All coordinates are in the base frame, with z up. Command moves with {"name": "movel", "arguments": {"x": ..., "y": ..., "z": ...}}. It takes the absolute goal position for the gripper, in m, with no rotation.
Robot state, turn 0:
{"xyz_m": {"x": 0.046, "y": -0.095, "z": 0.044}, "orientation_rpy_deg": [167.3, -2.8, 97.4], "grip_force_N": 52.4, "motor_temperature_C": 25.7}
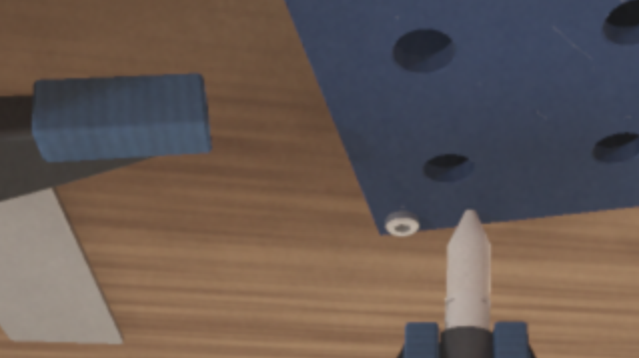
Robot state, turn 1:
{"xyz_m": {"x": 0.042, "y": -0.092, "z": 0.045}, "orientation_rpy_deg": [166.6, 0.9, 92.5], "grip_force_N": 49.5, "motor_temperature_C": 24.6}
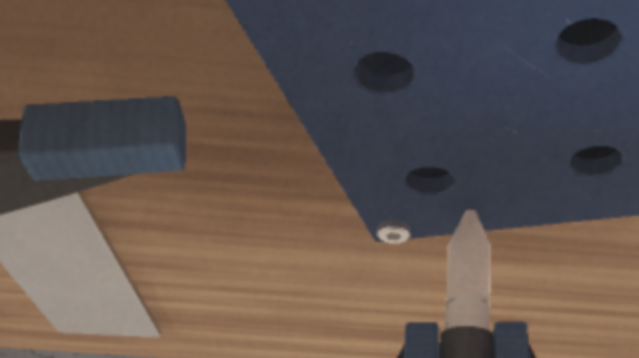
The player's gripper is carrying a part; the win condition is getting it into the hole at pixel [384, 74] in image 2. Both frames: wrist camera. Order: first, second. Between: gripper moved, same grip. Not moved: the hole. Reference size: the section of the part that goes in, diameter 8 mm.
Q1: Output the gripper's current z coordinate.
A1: 0.045 m
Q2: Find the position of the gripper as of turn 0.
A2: {"x": 0.046, "y": -0.095, "z": 0.044}
